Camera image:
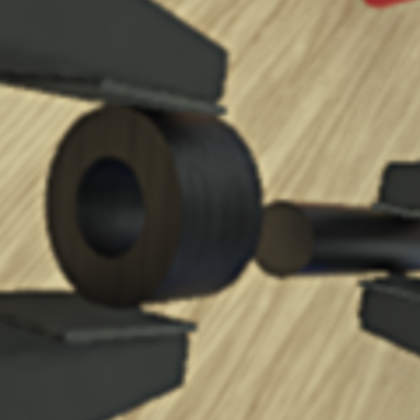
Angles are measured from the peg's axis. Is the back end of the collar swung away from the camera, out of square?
Yes
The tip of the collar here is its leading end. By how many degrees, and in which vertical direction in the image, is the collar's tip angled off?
3° up
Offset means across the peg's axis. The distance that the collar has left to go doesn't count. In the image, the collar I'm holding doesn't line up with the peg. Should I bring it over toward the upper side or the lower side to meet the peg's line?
lower
